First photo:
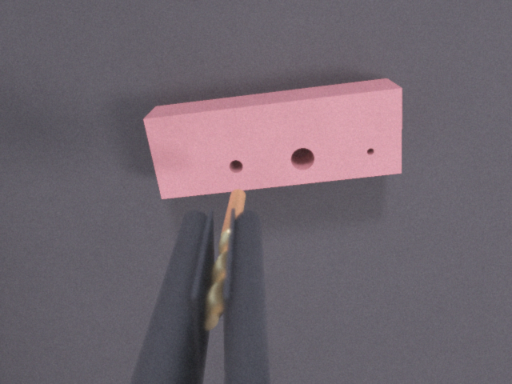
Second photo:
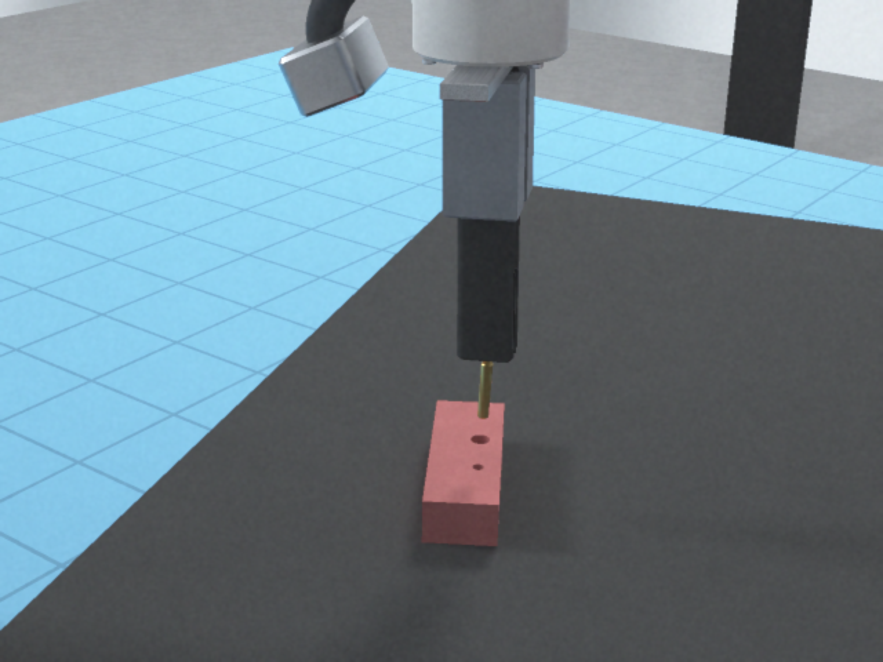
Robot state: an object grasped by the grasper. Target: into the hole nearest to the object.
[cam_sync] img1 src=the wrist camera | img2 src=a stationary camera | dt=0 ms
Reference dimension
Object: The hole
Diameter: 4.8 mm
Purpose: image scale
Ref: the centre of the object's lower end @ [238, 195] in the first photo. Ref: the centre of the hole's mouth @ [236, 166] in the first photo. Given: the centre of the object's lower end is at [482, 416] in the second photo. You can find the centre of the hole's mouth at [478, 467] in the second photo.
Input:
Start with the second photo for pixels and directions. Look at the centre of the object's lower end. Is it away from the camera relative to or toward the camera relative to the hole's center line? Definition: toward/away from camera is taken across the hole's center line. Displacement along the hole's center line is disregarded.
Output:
away
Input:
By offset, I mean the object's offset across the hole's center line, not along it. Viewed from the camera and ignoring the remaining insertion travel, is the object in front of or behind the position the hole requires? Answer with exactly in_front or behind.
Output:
behind
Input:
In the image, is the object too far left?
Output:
No
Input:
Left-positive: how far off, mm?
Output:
-1.2 mm
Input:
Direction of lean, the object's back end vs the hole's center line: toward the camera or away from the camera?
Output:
toward
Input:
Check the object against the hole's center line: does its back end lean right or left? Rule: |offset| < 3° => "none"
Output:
none
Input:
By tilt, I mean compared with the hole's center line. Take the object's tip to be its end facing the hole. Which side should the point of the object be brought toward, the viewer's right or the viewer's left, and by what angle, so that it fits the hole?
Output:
The viewer's right, 2°
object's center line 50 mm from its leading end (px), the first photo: [215, 303]
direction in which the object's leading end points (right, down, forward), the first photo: [0.06, -0.44, 0.89]
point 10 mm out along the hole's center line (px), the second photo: [478, 445]
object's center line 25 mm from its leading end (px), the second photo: [487, 362]
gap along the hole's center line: 22.3 mm
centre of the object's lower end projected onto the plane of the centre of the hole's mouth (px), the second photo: [481, 465]
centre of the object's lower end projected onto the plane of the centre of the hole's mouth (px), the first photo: [241, 169]
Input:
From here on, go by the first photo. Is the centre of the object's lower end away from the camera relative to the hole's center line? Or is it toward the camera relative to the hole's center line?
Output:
away
